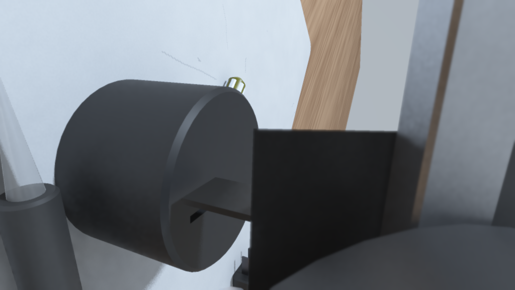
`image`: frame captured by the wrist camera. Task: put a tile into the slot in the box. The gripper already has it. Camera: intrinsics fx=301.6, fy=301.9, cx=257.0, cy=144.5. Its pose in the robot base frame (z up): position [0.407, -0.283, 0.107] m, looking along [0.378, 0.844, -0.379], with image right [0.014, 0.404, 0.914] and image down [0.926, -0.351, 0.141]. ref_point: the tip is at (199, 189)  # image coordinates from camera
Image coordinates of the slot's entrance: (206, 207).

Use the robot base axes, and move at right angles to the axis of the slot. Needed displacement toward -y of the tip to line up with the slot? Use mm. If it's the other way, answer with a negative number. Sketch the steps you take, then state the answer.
Move toward the bottom of the picture ≈ 5.5 mm, along [0.79, -0.61, 0.00]
Move further from the camera ≈ 13.8 mm, along [0.61, 0.79, 0.00]
y: 5.5 × -0.61 + 13.8 × 0.79 = 7.5 mm
So: -7.5
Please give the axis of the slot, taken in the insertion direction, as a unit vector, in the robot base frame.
[0.00, 0.00, -1.00]
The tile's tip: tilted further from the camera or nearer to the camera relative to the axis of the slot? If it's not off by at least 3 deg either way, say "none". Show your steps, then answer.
If it were straight, the tile would be seen about 59° from end-on
It's seen about 59° from end-on
Its tail end leans 59 - 59 = 0°
So: none
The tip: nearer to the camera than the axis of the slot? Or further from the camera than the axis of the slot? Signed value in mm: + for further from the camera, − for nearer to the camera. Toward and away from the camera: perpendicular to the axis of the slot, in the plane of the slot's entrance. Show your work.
Tip at (199, 189), slot at (206, 207)
Gap along the axis ≈ 3.5 mm
Pushed straight in, it lands at (190, 187)
Its miss has a component of 20.2 px nearer to the camera
Scale that way ≈ 1.47 px/mm
Offset = 20.2 / 1.47 = 13.7 mm
So: -13.7
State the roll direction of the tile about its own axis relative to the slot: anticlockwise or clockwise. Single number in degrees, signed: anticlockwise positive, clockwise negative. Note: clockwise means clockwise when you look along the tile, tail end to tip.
0
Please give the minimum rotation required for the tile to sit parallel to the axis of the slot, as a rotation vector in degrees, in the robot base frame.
[0, 0, 0]
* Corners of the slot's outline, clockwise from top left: (190, 216), (220, 193), (220, 200), (190, 223)
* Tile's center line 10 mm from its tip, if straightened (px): (226, 195)
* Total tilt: 0 deg
